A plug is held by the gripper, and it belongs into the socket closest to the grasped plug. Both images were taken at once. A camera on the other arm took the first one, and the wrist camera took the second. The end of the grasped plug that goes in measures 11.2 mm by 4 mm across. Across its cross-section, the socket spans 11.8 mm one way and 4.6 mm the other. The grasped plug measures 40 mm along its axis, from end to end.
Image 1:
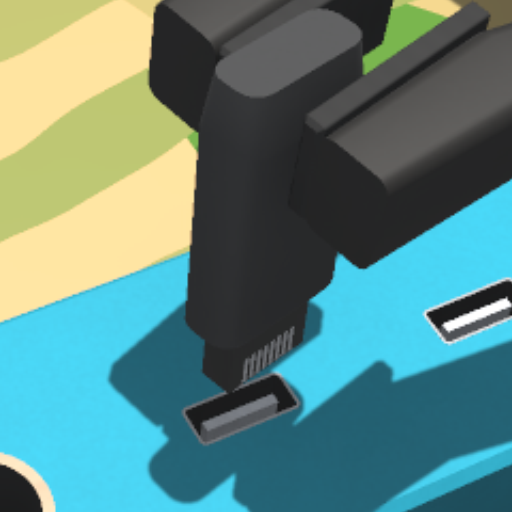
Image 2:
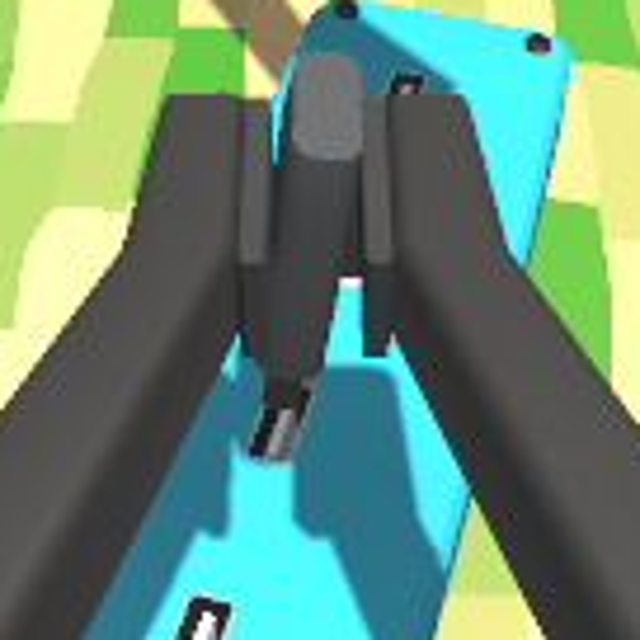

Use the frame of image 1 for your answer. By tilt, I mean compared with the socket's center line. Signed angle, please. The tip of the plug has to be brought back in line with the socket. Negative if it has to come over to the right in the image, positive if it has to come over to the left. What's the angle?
2°
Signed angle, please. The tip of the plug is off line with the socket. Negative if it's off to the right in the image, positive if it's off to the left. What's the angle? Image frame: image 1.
-2°
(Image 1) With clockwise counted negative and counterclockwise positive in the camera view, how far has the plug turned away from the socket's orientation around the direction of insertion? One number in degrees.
+15°
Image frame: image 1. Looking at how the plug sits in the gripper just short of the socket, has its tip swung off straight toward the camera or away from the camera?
Its tip has swung 6° toward the camera.
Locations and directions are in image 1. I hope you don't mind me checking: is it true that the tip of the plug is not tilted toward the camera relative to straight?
No
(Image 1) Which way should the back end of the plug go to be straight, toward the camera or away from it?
Toward the camera, by 6°.
